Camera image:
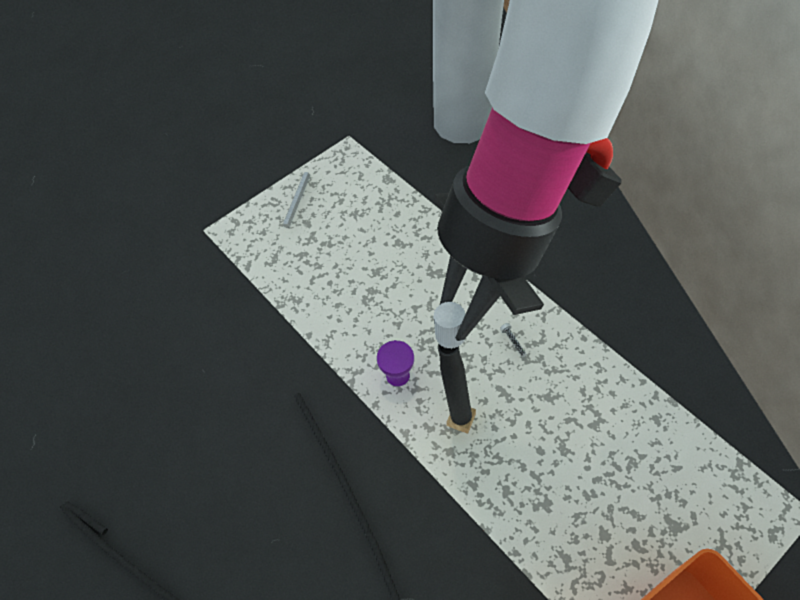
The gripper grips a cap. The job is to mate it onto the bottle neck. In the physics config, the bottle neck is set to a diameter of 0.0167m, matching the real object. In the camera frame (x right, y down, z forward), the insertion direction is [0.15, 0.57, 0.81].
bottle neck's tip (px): x=448, y=346
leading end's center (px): x=450, y=335
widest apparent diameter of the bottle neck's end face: 21 px
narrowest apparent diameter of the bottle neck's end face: 18 px
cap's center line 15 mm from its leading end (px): x=450, y=324
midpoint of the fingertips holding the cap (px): x=451, y=325
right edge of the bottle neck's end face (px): x=458, y=344
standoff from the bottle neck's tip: 14 mm
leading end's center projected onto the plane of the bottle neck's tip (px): x=452, y=344
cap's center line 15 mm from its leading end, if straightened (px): x=448, y=324
